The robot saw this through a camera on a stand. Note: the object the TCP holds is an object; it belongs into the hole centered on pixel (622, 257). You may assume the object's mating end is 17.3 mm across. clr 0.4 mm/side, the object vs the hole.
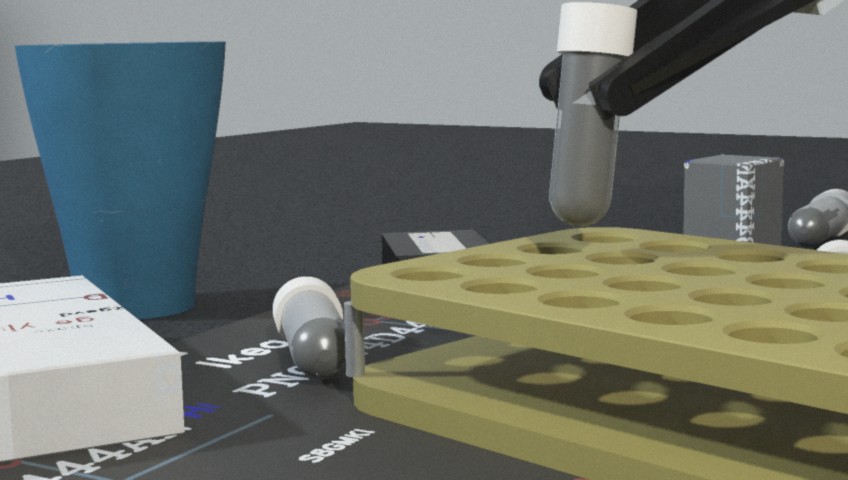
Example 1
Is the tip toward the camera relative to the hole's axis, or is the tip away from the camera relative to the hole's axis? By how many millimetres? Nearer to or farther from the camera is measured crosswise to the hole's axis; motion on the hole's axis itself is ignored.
Away, 6.0 mm
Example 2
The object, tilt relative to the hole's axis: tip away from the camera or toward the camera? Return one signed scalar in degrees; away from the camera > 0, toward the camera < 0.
-6.2
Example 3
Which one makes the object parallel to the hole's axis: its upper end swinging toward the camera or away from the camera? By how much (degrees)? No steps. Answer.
Toward, 6.2 degrees
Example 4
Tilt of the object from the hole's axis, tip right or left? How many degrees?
Left, 5.5 degrees
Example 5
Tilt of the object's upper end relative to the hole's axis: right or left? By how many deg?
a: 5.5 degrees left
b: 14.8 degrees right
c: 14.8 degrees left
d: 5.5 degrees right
d
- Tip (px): (577, 225)
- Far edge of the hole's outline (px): (622, 252)
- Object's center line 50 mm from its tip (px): (595, 46)
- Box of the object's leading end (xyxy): [571, 225, 583, 226]
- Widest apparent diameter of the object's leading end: 12 px
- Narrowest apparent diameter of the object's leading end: 1 px
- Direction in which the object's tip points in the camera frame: [-0.09, 0.99, 0.07]
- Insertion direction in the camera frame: [0.02, 0.99, 0.16]
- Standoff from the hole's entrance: 7.9 mm
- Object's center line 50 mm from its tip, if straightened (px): (577, 44)
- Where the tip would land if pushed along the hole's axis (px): (577, 253)
